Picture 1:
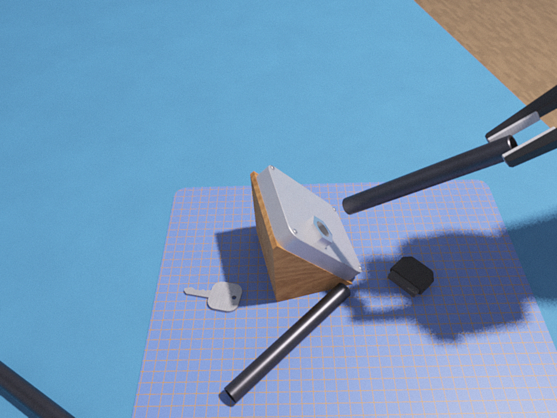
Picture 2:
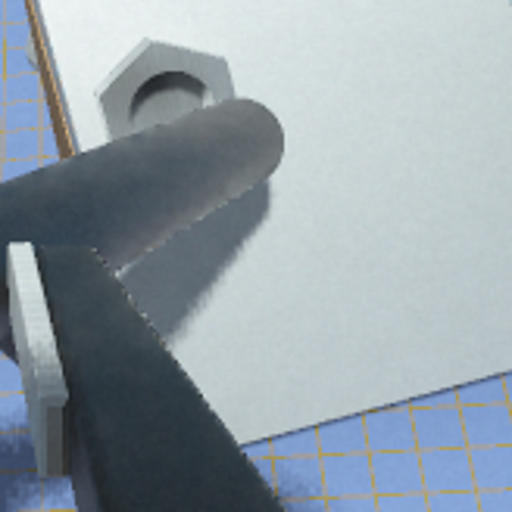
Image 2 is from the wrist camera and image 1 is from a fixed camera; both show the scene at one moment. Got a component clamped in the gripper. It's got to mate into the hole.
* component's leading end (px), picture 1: [348, 206]
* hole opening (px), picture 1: [323, 229]
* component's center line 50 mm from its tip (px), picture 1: [400, 187]
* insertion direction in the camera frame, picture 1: [-0.73, 0.57, 0.37]
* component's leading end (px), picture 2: [239, 142]
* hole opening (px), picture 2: [172, 113]
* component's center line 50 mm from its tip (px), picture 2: [149, 186]
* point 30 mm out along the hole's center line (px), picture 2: [205, 139]
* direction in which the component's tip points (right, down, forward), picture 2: [0.43, -0.11, 0.90]
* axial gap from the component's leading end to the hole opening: 27 mm
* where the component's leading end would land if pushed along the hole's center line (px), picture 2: [206, 118]
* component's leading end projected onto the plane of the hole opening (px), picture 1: [322, 224]
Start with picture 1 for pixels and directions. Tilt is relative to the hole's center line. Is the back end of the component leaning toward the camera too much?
Yes
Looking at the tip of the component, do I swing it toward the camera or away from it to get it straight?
Toward
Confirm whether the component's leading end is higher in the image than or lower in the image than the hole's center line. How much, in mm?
higher, 3 mm
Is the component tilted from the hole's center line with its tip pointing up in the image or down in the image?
up
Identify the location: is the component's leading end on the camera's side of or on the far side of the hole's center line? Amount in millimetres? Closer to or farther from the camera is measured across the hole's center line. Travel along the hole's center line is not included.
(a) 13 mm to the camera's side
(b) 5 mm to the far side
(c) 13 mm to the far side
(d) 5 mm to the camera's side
b
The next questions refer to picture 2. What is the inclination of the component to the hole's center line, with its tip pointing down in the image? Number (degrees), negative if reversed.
2
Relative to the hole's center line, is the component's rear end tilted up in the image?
yes
